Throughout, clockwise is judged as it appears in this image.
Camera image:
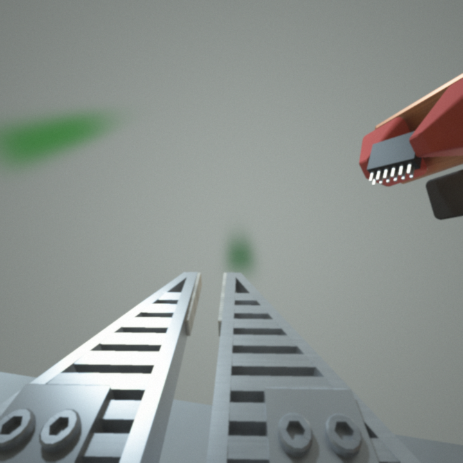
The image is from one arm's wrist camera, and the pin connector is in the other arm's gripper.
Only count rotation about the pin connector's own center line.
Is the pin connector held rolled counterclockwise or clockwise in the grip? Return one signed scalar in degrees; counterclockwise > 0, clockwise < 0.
-14
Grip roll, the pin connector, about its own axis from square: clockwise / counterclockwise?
clockwise
